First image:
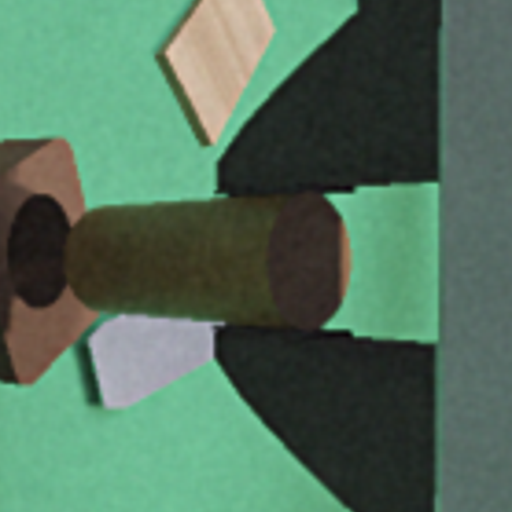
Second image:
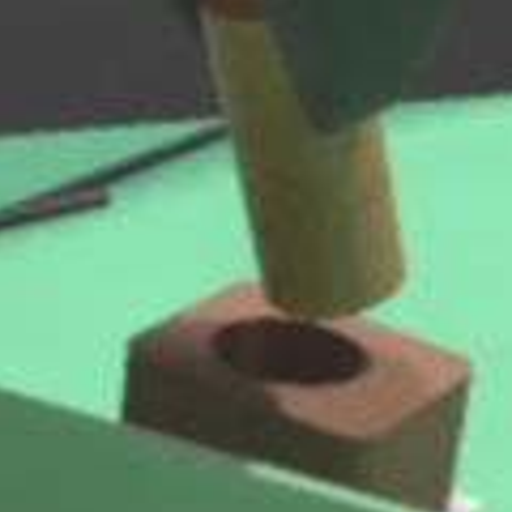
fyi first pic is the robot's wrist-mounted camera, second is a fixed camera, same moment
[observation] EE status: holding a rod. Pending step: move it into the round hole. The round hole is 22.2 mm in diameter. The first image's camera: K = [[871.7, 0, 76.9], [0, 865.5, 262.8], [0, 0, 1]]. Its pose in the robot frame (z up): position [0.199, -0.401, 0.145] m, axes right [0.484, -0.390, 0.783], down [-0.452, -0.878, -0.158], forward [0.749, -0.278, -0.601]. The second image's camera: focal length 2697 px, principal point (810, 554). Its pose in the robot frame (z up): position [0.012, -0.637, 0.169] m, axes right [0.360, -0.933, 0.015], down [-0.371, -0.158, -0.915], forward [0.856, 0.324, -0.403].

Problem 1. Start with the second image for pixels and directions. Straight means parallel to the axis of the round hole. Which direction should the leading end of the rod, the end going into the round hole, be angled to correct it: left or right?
left
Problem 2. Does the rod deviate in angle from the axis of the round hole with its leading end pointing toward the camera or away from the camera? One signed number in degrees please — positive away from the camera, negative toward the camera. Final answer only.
10
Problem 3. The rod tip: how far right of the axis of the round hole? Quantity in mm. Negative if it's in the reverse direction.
5
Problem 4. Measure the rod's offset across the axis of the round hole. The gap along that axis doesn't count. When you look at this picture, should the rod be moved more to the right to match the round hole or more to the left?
left
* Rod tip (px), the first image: (106, 259)
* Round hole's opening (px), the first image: (42, 251)
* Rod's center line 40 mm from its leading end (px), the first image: (280, 261)
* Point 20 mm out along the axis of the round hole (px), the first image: (135, 254)
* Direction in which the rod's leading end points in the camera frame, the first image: [-0.63, -0.01, 0.78]
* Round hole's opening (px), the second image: (290, 351)
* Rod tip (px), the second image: (335, 277)
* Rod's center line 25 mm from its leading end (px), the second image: (304, 122)
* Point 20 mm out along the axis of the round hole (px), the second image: (308, 220)
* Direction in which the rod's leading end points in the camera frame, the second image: [0.05, 0.77, 0.64]
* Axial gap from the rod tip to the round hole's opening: 11 mm
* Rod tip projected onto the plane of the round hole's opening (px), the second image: (324, 350)
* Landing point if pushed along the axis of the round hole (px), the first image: (56, 257)
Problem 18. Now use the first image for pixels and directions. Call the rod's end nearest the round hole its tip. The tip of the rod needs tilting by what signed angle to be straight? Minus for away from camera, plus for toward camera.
+19°
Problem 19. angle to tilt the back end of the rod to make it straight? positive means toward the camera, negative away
-19°
